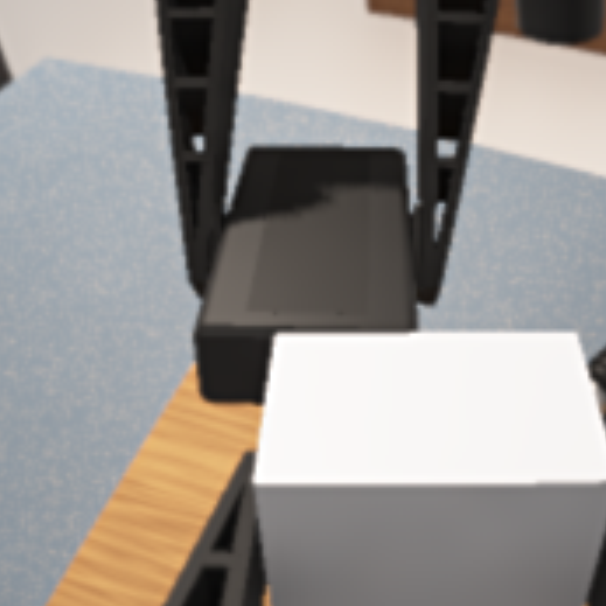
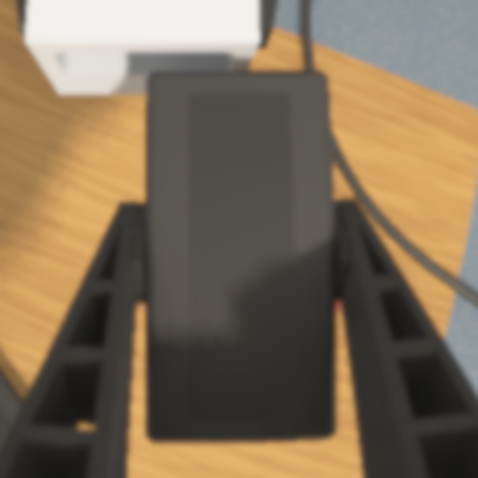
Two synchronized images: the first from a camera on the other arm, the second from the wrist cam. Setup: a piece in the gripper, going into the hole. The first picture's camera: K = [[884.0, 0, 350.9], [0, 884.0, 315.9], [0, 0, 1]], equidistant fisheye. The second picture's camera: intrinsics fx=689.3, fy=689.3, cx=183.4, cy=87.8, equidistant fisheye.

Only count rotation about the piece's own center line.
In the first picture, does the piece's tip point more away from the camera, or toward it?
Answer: toward
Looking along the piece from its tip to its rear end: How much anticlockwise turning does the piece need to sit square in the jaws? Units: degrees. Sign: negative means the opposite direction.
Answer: 0
